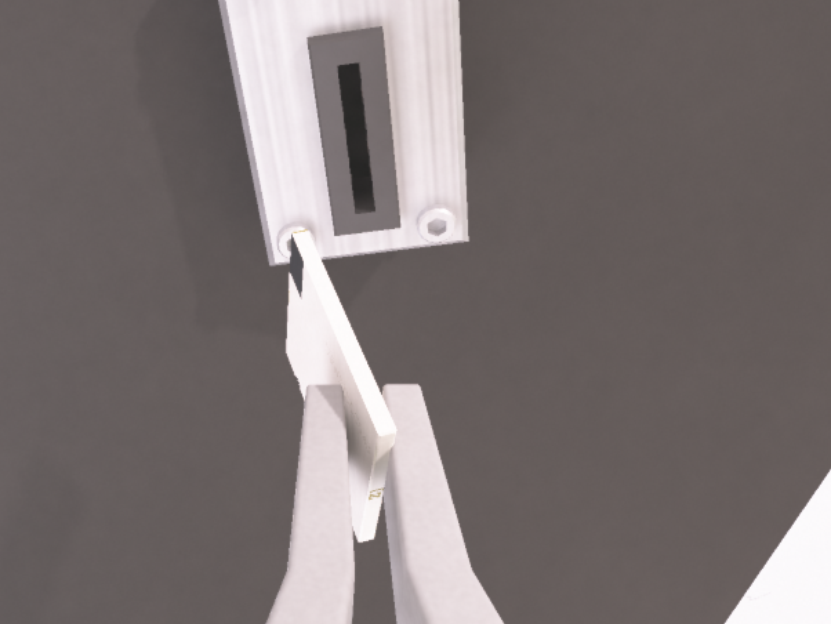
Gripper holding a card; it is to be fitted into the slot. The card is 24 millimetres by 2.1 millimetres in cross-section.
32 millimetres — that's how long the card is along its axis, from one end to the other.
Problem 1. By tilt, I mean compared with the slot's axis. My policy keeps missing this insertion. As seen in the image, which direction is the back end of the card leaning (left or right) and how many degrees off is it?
Right, 16 degrees
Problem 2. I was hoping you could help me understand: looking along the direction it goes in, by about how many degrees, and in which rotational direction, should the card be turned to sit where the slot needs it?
8° counterclockwise
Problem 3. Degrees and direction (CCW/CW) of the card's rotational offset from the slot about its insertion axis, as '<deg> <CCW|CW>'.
8 CW
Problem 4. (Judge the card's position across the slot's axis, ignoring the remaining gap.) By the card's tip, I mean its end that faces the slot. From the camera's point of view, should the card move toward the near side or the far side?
Toward the near side.
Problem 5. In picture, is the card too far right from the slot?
No
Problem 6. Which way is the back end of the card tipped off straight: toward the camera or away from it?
The back end is tipped away from the camera.
